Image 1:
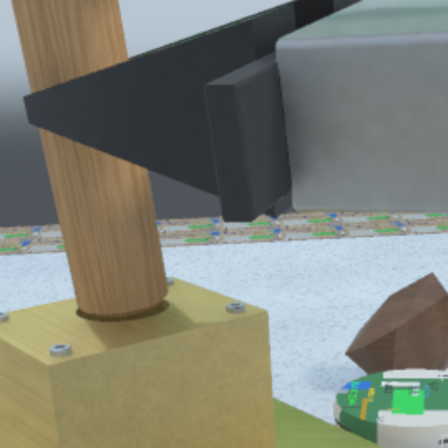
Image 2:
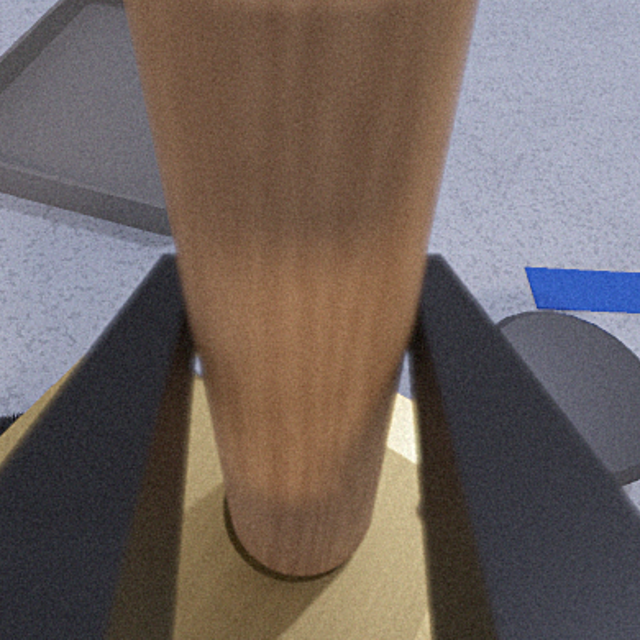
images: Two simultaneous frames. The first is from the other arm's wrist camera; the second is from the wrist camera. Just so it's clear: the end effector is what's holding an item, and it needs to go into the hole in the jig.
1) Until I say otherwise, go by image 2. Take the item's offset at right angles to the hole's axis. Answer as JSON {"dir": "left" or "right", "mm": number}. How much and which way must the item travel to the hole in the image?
{"dir": "left", "mm": 1.0}

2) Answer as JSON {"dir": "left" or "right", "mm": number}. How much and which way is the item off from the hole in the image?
{"dir": "right", "mm": 1.0}

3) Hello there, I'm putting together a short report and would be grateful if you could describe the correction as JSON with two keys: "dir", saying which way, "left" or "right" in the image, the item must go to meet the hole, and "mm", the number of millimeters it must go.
{"dir": "left", "mm": 1.0}

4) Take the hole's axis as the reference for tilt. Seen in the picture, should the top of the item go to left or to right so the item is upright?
right

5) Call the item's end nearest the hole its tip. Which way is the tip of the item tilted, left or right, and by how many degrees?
Right, 6 degrees
